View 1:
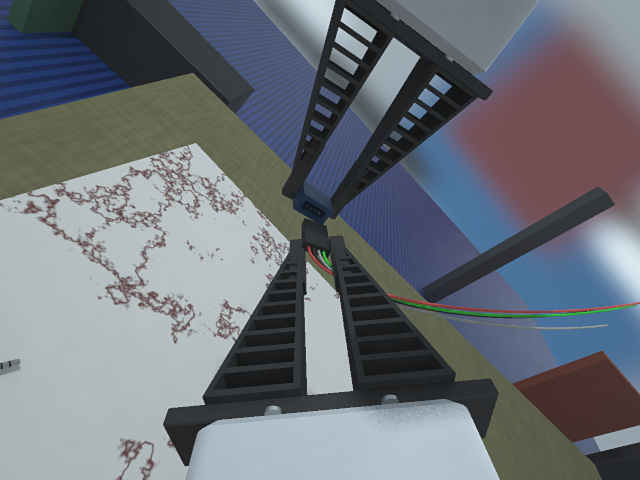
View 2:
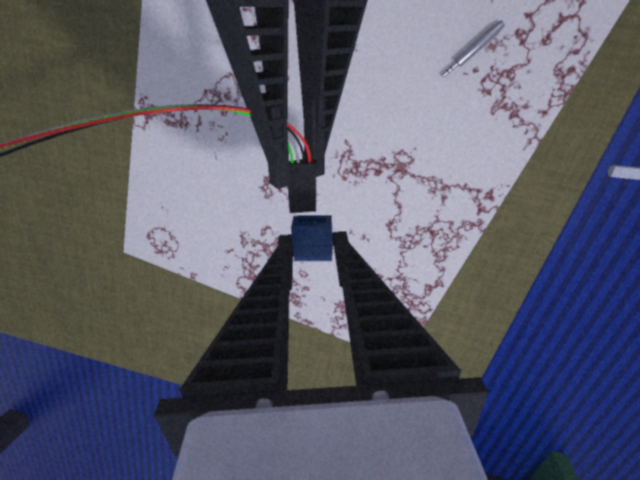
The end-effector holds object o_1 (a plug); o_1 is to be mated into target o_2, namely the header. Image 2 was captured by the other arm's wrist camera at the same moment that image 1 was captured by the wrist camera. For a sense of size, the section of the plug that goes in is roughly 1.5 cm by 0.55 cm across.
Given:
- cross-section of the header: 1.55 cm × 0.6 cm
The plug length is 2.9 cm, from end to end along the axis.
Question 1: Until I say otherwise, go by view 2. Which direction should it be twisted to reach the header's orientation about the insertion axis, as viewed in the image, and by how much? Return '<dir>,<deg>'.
clockwise,12

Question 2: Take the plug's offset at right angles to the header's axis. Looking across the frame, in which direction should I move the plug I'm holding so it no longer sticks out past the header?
To the right.

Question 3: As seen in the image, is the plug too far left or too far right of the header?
Too far left

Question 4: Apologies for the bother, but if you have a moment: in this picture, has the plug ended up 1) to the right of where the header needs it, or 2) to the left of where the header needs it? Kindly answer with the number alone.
2

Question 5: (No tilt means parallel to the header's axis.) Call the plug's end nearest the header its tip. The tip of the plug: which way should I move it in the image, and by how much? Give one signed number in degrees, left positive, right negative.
-3°

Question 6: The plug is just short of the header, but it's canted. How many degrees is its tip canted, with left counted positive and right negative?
+3°

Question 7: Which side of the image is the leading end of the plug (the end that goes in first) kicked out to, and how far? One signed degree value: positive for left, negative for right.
3°

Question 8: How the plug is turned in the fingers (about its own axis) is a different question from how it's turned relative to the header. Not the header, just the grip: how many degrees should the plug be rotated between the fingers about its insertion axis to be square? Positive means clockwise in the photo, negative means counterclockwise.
-28°

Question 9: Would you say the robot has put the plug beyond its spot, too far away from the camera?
Yes

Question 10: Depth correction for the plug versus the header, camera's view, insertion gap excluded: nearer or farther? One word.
nearer

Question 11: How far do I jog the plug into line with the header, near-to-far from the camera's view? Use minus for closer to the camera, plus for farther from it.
-8.3 mm
